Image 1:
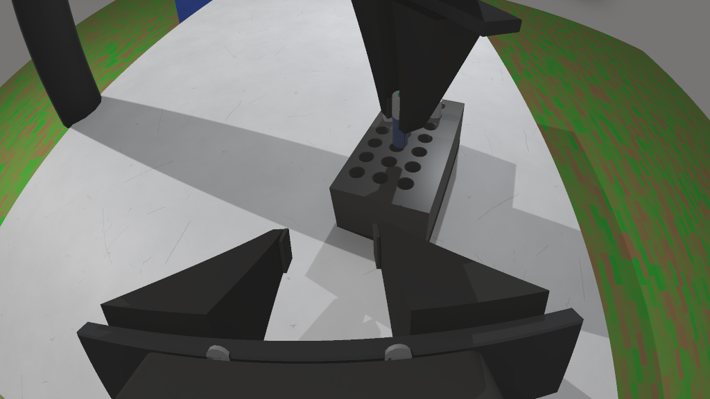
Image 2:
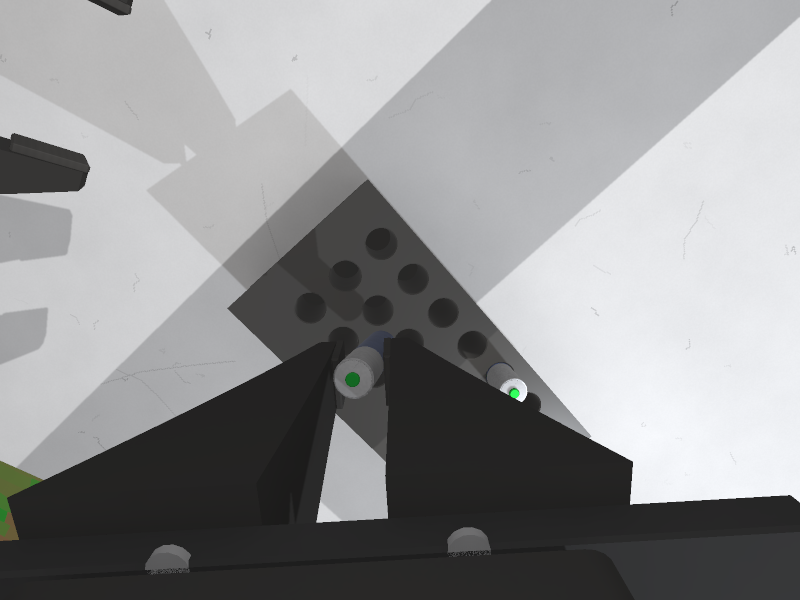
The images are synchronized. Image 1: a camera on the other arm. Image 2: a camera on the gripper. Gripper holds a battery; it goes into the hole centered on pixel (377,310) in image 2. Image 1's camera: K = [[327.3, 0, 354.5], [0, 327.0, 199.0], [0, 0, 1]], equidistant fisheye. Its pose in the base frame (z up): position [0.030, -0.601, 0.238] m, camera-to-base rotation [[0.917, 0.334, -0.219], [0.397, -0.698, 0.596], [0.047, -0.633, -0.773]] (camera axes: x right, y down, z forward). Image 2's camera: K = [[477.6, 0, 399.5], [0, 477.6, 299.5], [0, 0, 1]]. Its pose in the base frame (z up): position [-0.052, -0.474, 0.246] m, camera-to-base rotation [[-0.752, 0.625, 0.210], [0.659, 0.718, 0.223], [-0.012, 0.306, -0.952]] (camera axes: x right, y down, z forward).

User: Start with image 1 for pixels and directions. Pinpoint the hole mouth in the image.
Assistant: [389, 161]
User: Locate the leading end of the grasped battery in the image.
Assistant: [400, 142]
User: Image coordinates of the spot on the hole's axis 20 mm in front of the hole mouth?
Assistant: [388, 138]
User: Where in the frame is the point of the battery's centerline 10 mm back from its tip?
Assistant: [400, 133]
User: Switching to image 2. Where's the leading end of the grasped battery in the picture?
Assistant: [381, 345]
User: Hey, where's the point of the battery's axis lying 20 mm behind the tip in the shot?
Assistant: [370, 358]
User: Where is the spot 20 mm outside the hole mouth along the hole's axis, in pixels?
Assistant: [380, 324]
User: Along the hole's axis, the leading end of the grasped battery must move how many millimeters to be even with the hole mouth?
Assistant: 13 mm
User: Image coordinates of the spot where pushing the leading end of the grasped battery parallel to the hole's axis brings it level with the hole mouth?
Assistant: [379, 335]
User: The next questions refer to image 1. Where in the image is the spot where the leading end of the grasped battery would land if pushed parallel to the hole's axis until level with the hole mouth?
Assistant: [400, 156]
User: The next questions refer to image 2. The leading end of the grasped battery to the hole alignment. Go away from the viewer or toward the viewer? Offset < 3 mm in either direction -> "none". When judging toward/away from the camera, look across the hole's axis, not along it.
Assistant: toward
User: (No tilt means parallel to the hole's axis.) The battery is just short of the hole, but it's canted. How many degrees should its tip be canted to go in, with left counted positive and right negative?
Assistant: +11.1°
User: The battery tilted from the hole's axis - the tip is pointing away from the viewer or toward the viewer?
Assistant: away
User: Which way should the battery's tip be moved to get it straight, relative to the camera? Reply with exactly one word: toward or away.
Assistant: toward
